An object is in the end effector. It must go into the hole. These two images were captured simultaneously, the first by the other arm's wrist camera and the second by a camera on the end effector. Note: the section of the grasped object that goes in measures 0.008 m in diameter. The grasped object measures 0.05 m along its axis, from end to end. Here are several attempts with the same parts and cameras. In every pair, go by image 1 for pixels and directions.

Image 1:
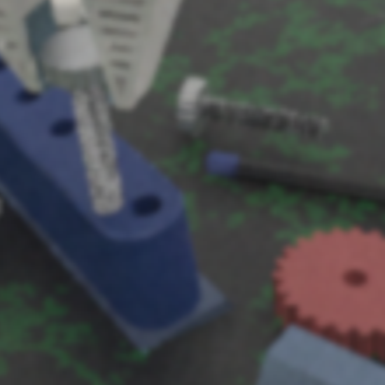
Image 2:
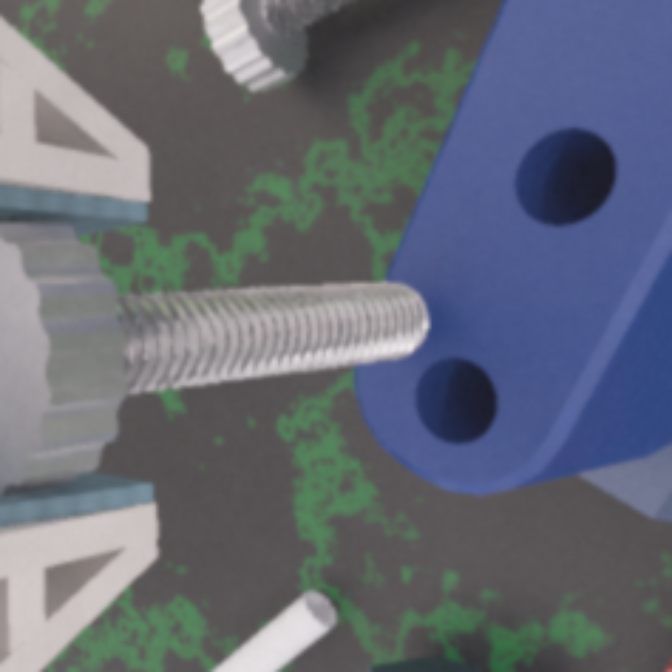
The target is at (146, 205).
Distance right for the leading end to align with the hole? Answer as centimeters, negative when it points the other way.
1.0
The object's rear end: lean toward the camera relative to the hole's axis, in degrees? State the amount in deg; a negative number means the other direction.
2.0
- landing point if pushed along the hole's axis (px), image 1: (110, 210)

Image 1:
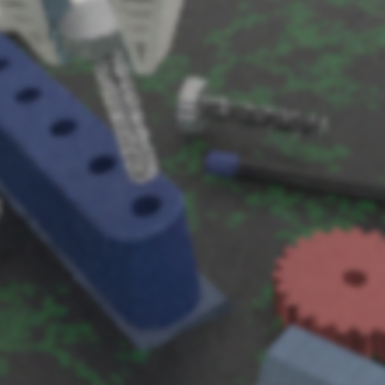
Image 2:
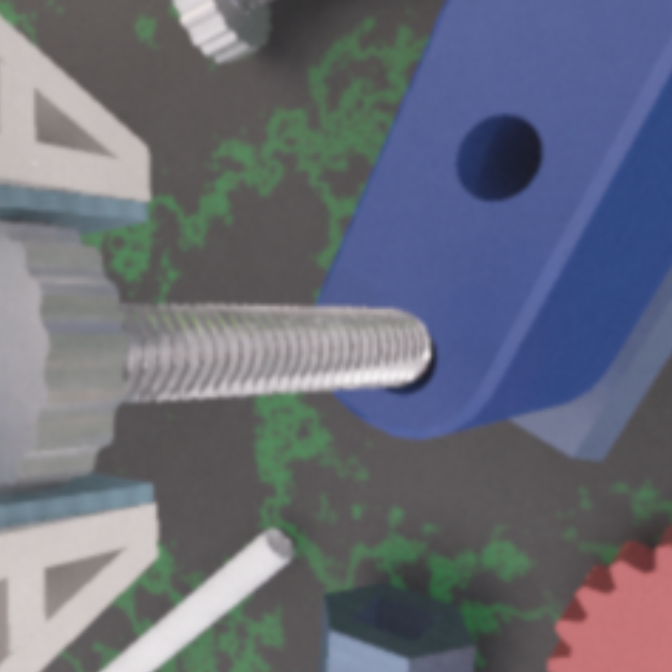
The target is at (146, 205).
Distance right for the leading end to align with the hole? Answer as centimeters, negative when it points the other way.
-0.1
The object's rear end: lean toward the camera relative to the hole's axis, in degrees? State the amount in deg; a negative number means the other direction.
0.6
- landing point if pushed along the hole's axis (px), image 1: (148, 194)

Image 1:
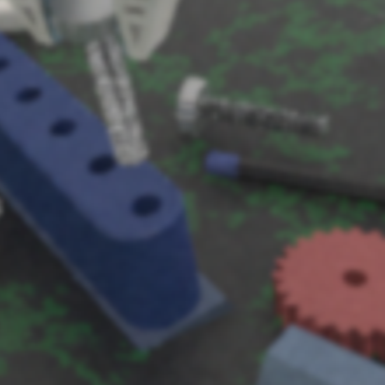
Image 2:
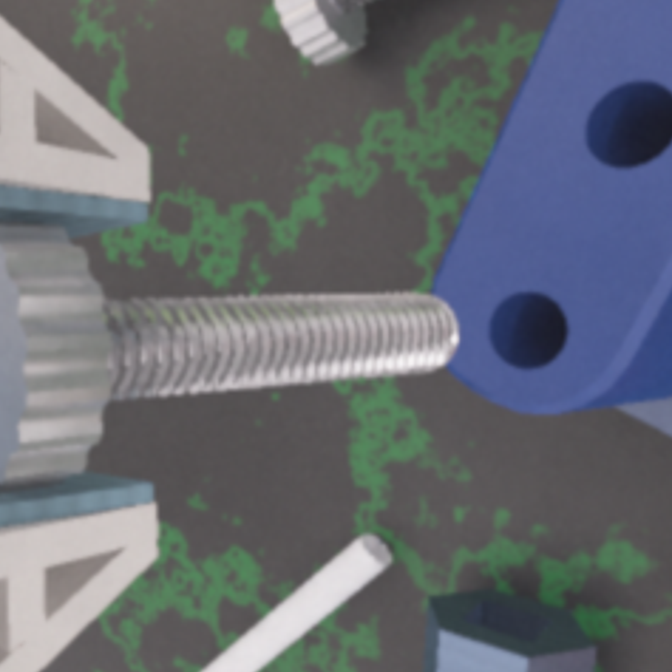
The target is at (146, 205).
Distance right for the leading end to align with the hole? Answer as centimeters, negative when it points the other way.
0.1
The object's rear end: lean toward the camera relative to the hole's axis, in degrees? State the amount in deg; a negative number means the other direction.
5.0
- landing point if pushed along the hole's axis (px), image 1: (144, 209)

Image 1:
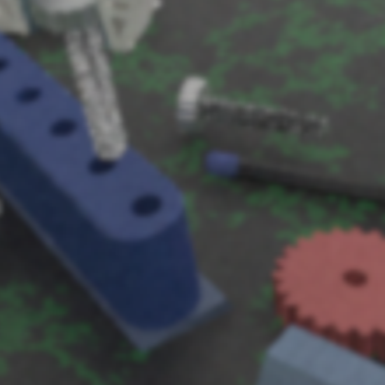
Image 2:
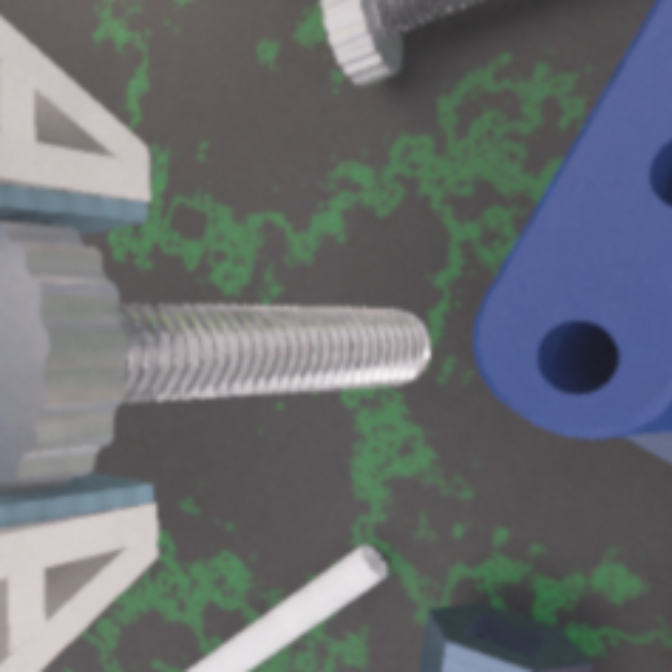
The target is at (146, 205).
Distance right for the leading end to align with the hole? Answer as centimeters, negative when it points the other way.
0.5
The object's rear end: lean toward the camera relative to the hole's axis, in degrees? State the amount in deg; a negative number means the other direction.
6.0
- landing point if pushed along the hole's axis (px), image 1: (130, 227)
